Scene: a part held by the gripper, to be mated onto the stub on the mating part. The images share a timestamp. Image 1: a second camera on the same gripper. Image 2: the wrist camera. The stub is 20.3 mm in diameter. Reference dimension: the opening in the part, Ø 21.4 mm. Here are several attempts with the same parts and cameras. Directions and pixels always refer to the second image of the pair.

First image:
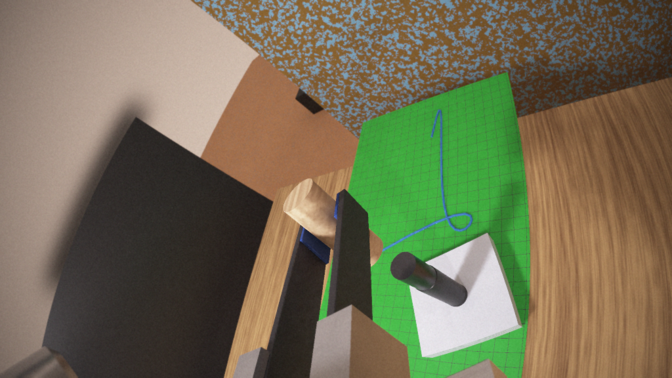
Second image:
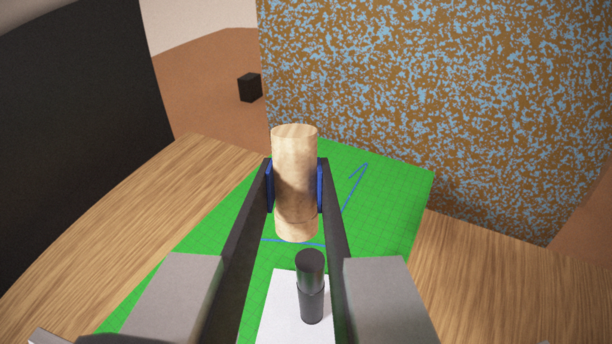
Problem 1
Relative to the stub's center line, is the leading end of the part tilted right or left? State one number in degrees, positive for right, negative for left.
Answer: -2

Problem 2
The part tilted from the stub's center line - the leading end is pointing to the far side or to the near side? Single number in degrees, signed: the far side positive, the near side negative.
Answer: -13

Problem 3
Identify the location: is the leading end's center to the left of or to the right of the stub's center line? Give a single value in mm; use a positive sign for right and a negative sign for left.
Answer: -6.9

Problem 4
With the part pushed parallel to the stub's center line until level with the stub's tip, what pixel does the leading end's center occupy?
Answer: (299, 257)

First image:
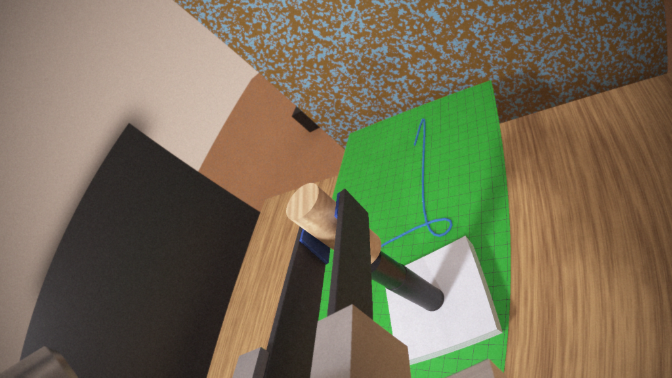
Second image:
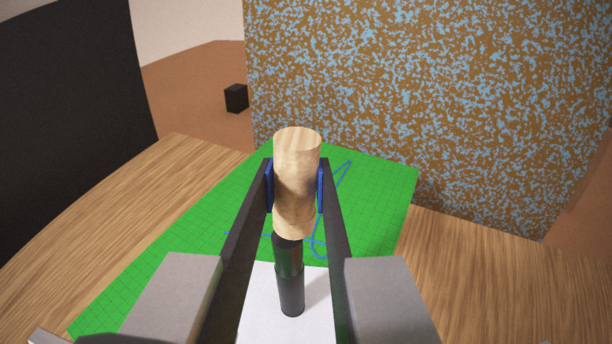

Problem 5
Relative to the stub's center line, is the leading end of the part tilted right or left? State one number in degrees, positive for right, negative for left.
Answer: -3

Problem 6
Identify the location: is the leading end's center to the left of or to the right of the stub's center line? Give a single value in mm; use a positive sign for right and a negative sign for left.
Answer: +4.5

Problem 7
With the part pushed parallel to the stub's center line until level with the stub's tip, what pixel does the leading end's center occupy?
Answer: (294, 235)

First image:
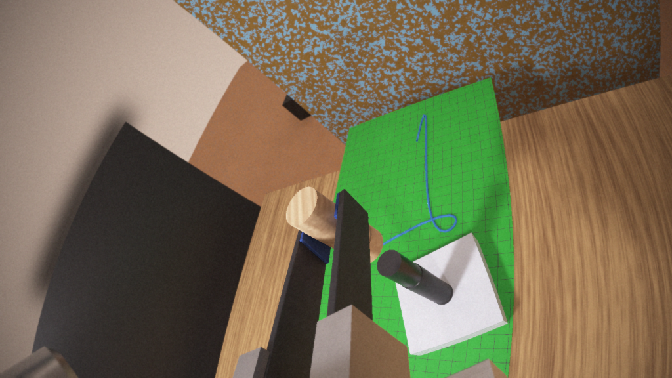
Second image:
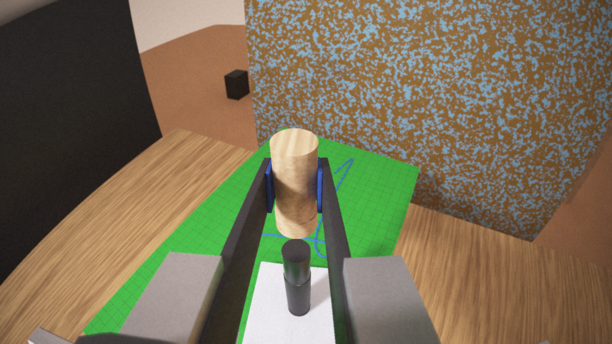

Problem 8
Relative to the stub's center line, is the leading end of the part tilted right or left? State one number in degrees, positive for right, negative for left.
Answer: 0

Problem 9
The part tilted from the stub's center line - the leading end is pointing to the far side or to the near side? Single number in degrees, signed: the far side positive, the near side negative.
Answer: 0

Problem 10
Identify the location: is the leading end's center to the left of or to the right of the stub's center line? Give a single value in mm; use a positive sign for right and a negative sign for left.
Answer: +1.3

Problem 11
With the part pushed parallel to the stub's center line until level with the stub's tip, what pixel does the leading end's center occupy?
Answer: (297, 248)

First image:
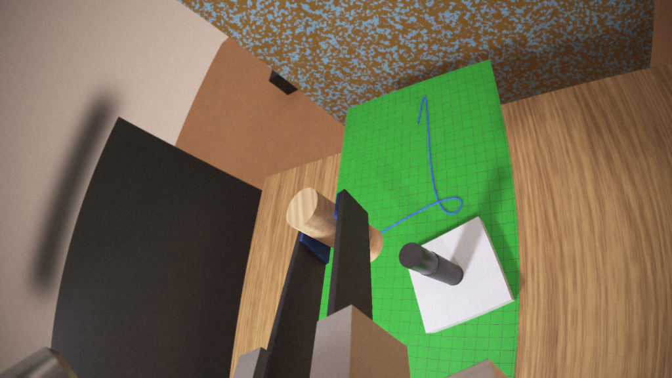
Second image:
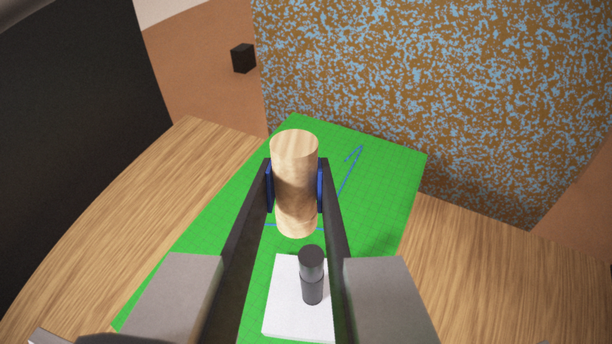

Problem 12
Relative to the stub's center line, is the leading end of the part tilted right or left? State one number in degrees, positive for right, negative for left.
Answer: -2

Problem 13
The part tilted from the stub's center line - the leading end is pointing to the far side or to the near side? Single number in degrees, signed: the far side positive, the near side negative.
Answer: -5

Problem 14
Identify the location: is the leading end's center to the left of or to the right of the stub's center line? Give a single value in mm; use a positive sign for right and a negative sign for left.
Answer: -8.0

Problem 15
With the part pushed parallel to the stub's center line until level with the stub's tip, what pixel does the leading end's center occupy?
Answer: (300, 255)

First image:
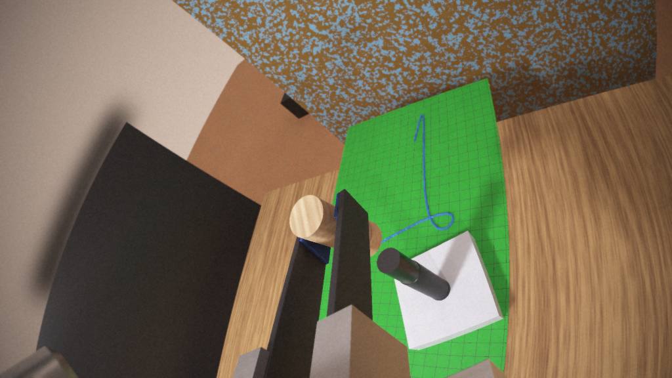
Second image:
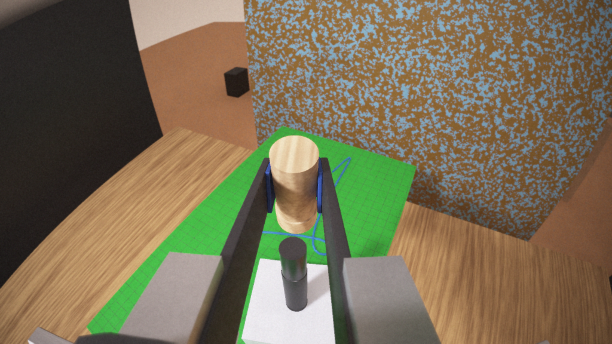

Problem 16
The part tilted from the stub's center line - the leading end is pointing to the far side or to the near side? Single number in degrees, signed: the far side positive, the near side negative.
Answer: +11

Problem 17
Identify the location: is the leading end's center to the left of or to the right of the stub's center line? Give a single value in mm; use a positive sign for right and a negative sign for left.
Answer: +3.8

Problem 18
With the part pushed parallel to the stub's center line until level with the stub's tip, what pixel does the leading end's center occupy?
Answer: (297, 245)

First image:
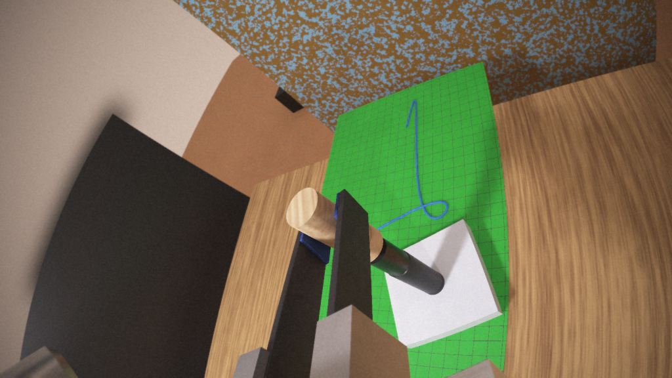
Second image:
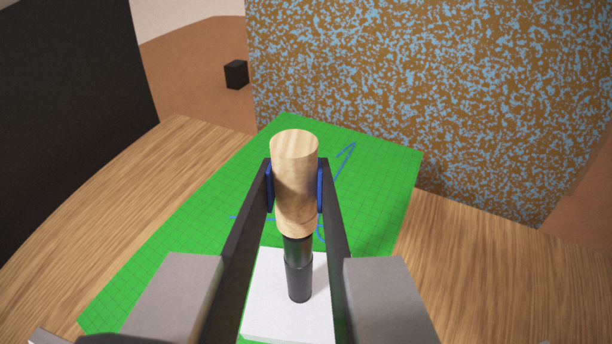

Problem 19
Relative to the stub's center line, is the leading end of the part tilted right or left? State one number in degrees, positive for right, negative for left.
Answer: 0

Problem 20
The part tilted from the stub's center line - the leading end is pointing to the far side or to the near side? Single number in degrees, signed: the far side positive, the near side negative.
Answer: 0

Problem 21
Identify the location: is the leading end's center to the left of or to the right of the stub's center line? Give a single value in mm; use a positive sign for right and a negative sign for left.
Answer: 0.0

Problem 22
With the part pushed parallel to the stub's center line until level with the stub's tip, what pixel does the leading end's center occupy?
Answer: (297, 229)
